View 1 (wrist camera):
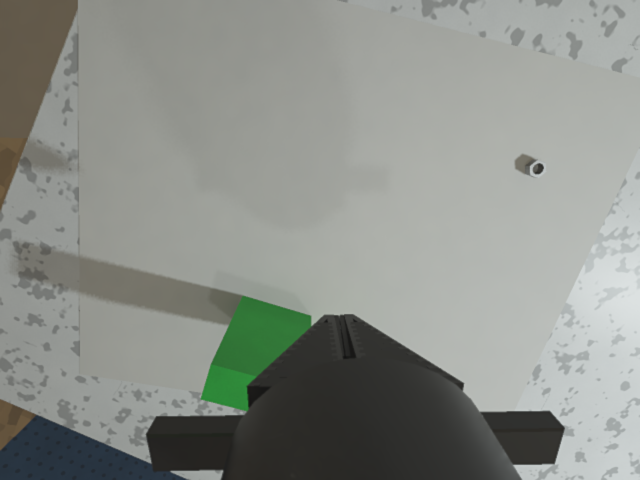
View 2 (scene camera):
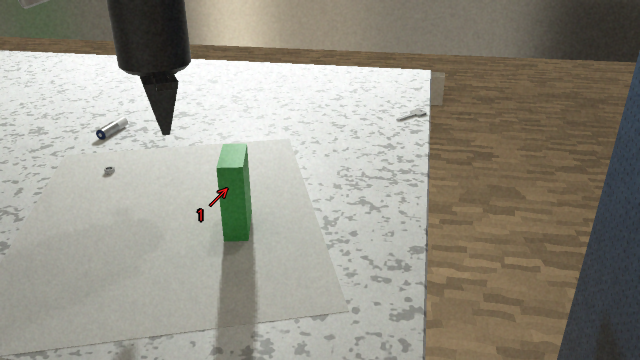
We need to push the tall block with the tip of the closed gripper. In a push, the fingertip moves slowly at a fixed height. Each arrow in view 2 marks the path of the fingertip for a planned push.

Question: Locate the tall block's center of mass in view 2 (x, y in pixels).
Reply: (235, 191)
